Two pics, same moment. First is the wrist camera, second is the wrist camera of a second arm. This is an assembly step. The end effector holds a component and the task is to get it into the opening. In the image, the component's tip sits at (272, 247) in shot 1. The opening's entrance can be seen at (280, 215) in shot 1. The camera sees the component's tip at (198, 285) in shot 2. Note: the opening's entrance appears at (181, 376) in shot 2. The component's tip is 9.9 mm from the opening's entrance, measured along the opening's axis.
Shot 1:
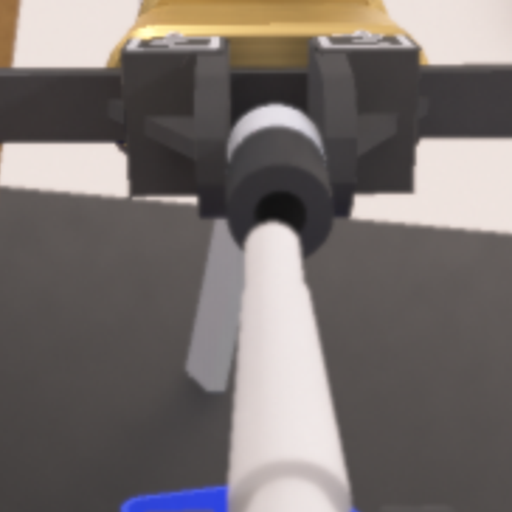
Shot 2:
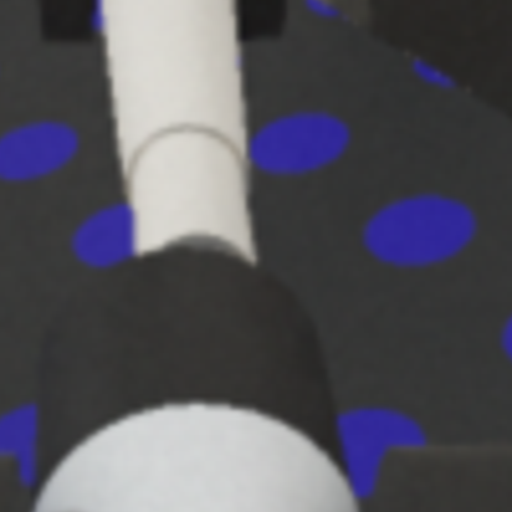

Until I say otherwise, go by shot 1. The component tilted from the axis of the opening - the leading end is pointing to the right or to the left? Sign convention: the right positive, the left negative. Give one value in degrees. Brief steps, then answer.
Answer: Leading end at (272, 247)
50 mm back along its center line: (288, 501)
If it were straight, that would be at (288, 501)
The difference has a component of 0.0 px to the left
At about 12.01 px/mm, that's 0.0 / 12.01 = 0.0 mm
Its tail end leans asin(0.0 / 50) = 0° that way
Answer: 0
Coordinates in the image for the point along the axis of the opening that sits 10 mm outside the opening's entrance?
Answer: (283, 248)
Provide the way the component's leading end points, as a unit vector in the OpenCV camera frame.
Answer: [-0.03, -0.52, 0.85]
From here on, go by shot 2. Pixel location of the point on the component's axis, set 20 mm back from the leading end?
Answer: (183, 145)
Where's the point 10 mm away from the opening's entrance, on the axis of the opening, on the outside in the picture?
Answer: (173, 286)
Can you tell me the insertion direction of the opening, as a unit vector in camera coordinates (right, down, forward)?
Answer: [0.01, 0.38, -0.92]
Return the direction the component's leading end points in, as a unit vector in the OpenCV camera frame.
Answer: [0.01, 0.38, -0.92]
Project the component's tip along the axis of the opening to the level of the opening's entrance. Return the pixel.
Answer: (207, 374)
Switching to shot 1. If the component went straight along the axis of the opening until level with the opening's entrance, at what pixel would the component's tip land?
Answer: (270, 215)
